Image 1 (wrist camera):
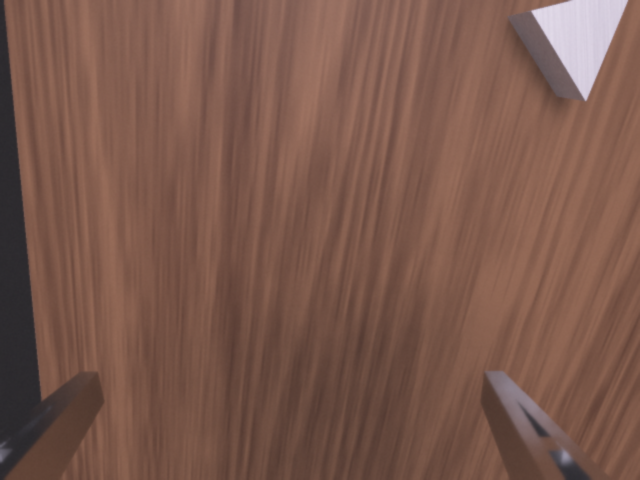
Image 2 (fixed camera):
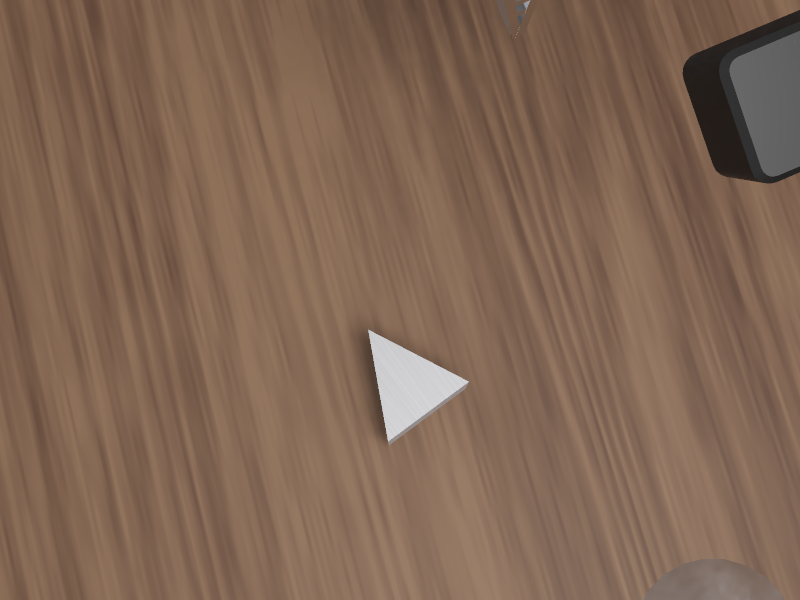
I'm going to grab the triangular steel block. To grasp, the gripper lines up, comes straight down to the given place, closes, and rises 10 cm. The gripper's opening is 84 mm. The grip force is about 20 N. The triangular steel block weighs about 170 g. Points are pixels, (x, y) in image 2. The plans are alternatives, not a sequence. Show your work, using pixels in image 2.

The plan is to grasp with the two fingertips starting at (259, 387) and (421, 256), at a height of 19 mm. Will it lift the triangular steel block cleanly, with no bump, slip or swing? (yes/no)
Way in: clear.
Between the pads: nothing. They close 7 mm to the side of it.
Answer: no

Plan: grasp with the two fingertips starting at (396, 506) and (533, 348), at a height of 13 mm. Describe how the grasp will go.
Way in: clear.
Between the pads: nothing. They close 6 mm to the side of it.
Answer: The fingers miss it, and close on air.
